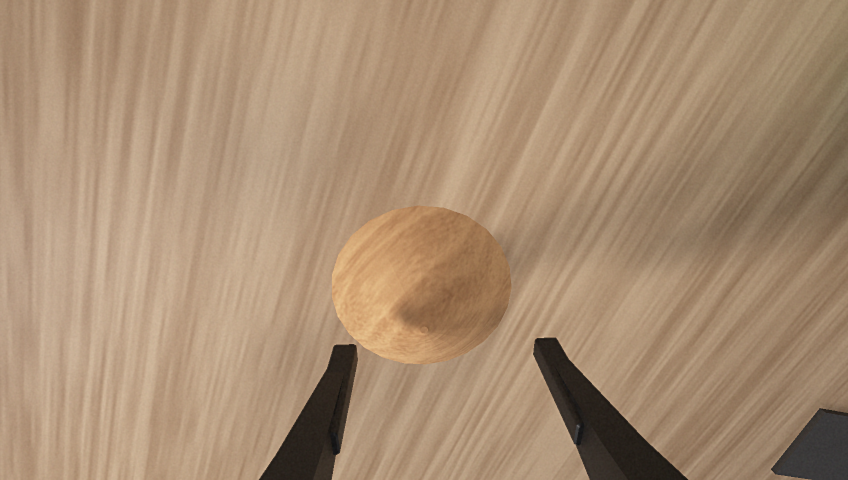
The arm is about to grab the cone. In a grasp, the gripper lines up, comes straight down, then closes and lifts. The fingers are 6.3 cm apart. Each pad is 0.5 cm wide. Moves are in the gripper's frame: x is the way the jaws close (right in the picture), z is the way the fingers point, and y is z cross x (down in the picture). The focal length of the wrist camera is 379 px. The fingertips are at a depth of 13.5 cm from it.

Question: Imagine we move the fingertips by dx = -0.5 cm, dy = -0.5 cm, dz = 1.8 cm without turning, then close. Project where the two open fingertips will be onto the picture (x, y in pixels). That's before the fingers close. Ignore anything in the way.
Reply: [350, 313] and [509, 308]

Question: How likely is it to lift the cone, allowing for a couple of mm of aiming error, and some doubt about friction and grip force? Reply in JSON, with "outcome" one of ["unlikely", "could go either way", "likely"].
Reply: {"outcome": "unlikely"}

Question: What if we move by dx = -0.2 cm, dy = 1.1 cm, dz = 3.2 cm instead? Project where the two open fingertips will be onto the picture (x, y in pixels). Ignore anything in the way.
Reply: [363, 325] and [504, 320]

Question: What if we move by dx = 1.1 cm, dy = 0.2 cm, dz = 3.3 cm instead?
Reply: [392, 305] and [534, 301]
